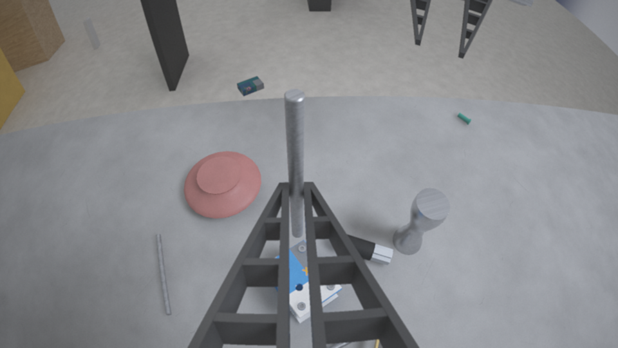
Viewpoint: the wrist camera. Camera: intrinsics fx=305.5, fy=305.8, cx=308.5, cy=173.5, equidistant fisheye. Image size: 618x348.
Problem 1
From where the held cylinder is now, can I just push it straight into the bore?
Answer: Yes. It's lined up and straight, so push it straight in.
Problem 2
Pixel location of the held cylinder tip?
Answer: (297, 233)
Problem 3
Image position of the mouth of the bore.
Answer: (299, 287)
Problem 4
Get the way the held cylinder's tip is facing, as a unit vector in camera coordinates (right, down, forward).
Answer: [-0.02, 0.59, 0.81]
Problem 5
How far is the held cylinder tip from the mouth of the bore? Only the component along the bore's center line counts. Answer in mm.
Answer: Can't tell exactly from nearly end-on: probably 68 to 89 mm. A look from the side would settle it.
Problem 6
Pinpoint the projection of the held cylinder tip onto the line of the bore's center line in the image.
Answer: (297, 233)
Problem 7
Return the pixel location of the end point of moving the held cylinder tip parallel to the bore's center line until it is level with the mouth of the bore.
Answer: (299, 287)
